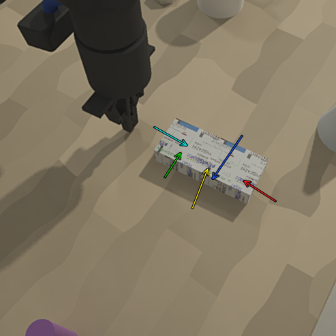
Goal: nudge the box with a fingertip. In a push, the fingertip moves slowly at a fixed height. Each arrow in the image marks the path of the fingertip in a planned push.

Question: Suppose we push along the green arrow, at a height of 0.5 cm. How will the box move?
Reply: It slides, and turns clockwise by about 25° (seen from above).
